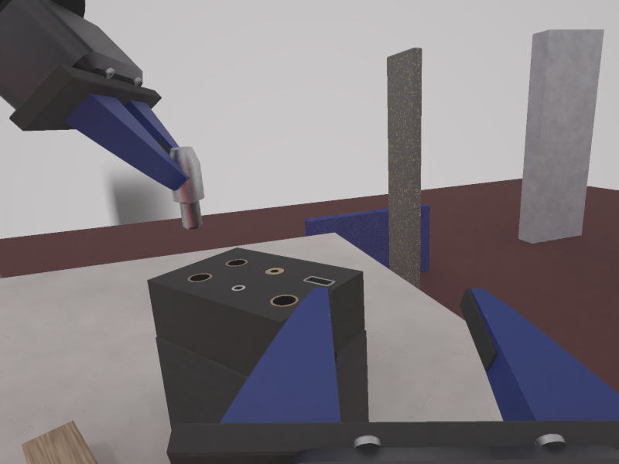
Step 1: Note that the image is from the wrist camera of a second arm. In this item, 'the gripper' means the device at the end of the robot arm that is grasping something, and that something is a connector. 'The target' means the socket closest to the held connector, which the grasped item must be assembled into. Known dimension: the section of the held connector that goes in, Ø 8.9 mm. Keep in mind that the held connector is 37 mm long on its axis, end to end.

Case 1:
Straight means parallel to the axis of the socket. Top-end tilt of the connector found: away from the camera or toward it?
The top end is tilted 5° toward the camera.

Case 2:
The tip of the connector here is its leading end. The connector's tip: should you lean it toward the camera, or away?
toward

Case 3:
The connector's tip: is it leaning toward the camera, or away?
away
